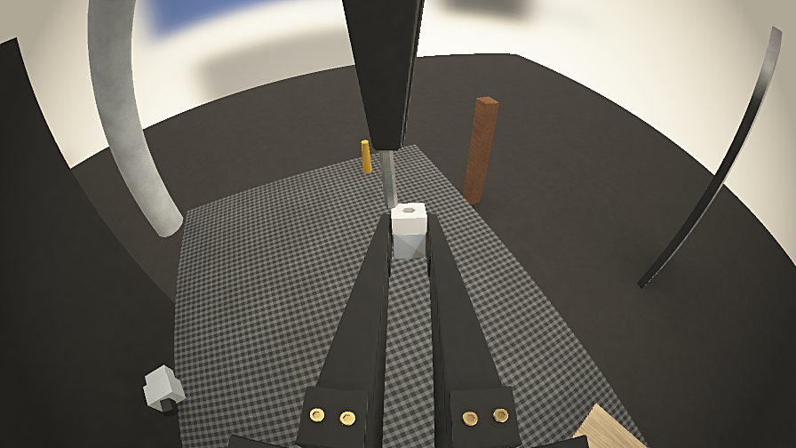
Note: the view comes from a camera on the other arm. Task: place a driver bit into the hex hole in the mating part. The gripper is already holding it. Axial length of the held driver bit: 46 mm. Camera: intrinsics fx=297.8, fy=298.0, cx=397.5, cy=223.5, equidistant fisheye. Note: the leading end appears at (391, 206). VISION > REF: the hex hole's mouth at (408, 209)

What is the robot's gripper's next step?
Tilt the driver bit's tail end 3 deg right and 3 deg away from the camera, pivoting on its leading end. Move the driver bit 8 mm right and 4 mm towards the camera. Then guide it straight in.

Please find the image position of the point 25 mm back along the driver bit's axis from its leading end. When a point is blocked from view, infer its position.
(386, 158)

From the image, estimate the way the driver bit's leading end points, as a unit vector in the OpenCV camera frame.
[0.08, 0.84, 0.54]

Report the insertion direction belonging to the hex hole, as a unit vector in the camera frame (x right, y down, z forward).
[0.03, 0.87, 0.49]

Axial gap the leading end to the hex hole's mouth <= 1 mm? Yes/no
yes

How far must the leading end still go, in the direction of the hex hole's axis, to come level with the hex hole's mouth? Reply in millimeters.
0 mm

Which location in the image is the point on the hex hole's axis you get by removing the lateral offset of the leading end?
(408, 209)

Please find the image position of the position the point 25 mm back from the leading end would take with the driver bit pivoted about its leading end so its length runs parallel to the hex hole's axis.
(389, 157)
